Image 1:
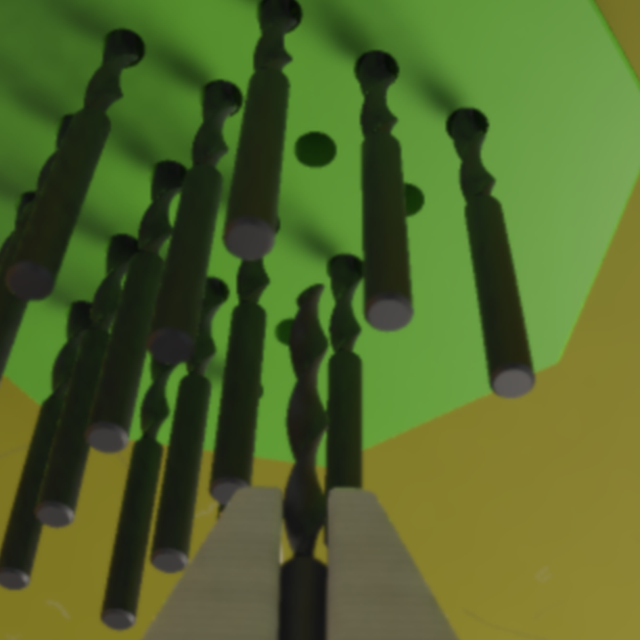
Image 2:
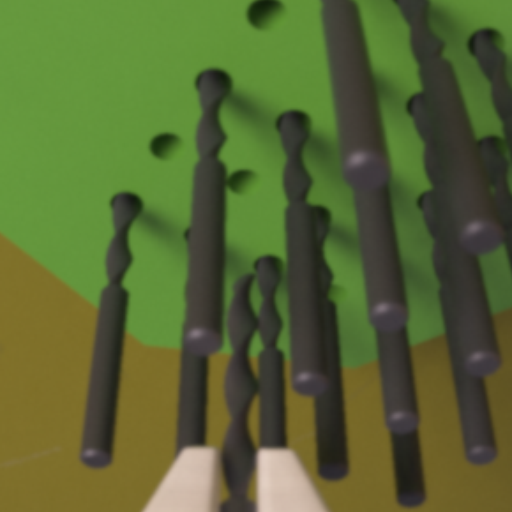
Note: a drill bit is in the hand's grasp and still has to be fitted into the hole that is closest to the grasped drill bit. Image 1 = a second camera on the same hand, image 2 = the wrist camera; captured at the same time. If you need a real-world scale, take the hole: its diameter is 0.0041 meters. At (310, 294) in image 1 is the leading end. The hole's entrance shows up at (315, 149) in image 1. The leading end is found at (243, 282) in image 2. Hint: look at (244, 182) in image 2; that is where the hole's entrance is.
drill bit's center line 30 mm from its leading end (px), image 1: (302, 613)
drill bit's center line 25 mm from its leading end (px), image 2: (239, 490)
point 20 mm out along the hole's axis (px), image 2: (244, 310)
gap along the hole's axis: 19 mm
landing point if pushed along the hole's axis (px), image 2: (243, 162)
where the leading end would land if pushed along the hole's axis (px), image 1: (315, 176)

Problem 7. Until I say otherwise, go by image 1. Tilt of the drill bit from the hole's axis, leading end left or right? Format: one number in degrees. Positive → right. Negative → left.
-1

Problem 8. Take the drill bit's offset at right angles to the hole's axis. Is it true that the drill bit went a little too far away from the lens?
Yes

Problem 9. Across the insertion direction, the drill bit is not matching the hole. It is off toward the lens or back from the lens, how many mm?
Back from the lens, 3 mm.

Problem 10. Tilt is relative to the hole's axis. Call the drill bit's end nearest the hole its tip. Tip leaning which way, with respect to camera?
Toward the camera.

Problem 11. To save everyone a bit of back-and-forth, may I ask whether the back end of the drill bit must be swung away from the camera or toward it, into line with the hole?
Toward

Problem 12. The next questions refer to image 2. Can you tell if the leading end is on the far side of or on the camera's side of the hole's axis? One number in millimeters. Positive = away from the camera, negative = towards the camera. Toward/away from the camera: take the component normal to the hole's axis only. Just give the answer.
-3

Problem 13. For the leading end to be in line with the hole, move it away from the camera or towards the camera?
away
